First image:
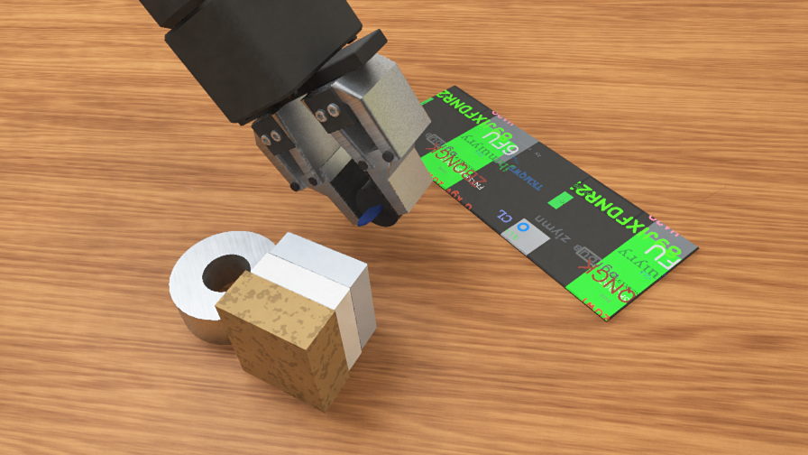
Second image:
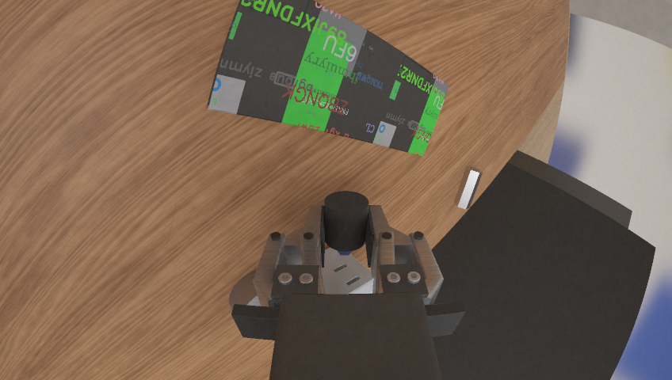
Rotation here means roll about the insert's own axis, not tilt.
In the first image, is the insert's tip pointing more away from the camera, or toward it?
toward
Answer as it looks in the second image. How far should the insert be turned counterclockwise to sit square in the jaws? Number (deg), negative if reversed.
1.2
